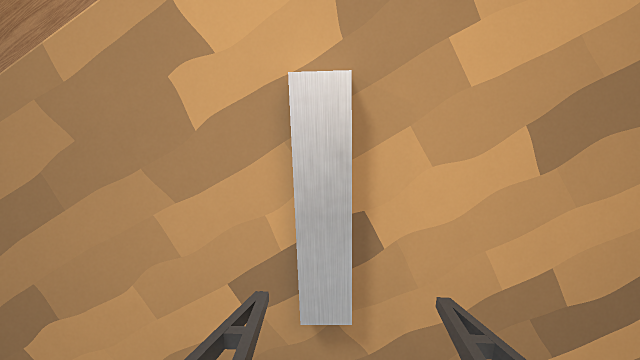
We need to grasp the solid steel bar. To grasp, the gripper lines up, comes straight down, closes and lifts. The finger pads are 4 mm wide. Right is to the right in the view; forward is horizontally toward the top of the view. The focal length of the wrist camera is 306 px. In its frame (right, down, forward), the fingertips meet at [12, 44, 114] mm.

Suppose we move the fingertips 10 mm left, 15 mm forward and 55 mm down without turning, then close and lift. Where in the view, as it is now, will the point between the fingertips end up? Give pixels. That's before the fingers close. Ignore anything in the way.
[326, 210]

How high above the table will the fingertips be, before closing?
24 mm

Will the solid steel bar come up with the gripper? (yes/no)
no
